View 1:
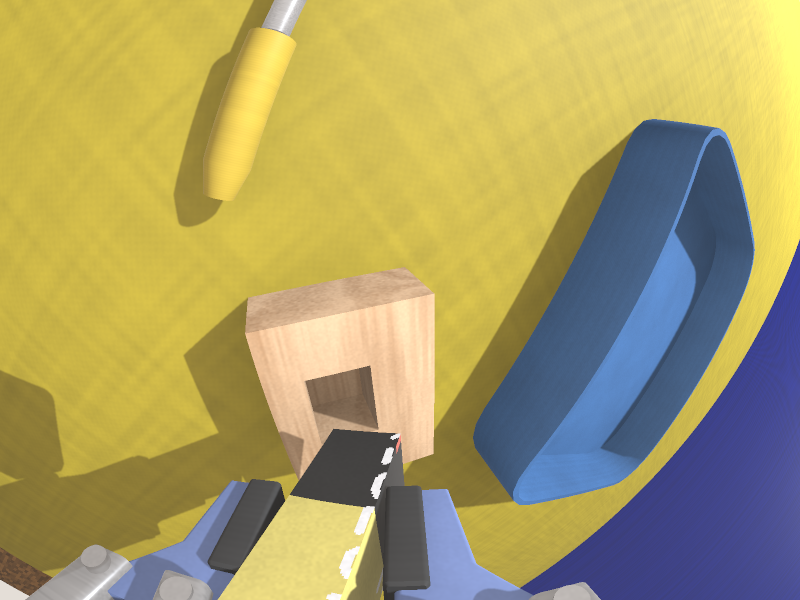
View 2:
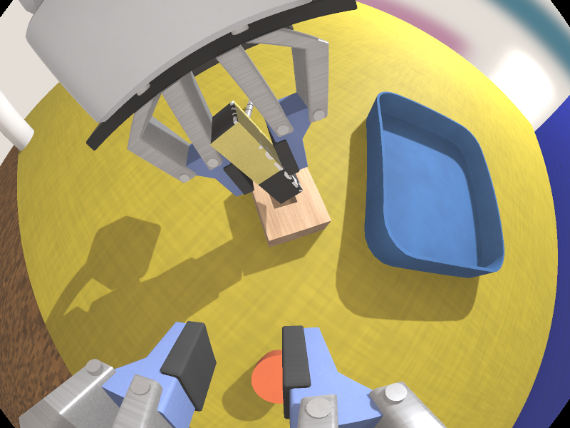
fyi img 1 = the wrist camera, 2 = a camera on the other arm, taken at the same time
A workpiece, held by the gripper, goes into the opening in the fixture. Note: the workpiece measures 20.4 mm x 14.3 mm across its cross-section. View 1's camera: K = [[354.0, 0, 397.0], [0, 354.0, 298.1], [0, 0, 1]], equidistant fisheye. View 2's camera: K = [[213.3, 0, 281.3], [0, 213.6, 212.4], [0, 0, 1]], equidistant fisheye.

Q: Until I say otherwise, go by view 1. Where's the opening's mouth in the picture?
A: [344, 408]
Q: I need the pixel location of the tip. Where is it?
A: [371, 467]
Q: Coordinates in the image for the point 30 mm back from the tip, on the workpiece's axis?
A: [325, 575]
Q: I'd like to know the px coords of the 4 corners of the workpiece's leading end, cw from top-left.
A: [338, 429], [398, 434], [403, 500], [349, 494]
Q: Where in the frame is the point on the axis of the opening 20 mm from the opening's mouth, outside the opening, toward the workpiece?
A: [367, 470]
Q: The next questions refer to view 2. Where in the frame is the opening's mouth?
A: [280, 190]
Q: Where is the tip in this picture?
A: [287, 184]
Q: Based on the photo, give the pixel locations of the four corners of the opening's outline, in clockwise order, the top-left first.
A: [264, 180], [286, 174], [297, 202], [274, 208]
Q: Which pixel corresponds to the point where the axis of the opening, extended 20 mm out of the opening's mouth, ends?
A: [282, 174]
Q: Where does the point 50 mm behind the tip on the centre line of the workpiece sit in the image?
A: [229, 127]
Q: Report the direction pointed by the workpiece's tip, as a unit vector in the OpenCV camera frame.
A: [0.50, 0.39, 0.77]
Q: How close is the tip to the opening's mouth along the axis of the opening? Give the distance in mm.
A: 15.7 mm
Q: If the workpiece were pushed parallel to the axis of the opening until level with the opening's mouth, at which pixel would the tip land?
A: [285, 196]
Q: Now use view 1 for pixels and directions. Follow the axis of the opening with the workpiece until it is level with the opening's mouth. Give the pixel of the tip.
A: [353, 421]
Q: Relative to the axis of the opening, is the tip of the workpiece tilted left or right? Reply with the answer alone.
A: Right
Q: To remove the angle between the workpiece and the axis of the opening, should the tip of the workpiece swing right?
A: No
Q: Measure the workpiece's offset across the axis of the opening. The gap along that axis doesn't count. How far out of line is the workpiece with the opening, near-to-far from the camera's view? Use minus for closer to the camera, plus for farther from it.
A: +5.3 mm
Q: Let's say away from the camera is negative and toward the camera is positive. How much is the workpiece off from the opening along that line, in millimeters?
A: -5.3 mm
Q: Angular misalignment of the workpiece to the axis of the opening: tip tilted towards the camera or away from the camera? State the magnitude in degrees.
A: Away, 20 degrees
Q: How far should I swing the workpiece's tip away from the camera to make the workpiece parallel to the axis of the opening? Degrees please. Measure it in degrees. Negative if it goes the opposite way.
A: -20
